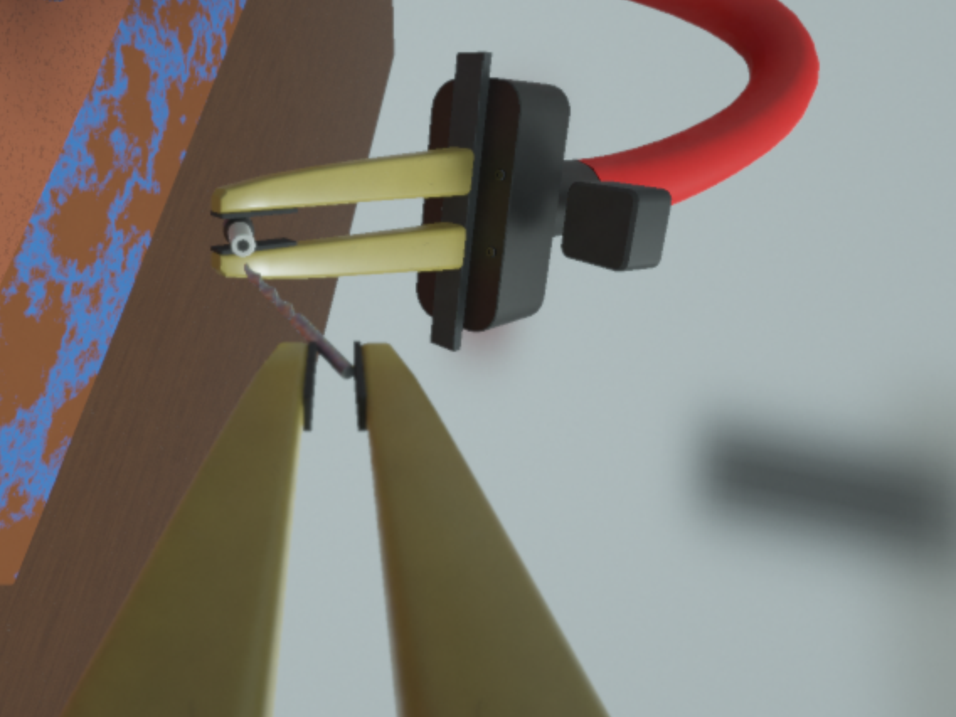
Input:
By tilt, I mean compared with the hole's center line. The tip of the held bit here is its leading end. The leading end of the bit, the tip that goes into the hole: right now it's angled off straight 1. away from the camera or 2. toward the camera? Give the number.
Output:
2
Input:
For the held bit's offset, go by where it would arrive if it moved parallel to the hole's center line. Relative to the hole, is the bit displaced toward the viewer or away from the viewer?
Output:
Away from the viewer
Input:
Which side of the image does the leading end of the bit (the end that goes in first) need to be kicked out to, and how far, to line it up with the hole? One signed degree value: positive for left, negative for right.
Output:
-16°
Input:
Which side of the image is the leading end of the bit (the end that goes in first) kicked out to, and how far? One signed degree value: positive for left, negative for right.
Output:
16°
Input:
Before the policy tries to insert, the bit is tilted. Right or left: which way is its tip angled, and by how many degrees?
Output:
Left, 16 degrees
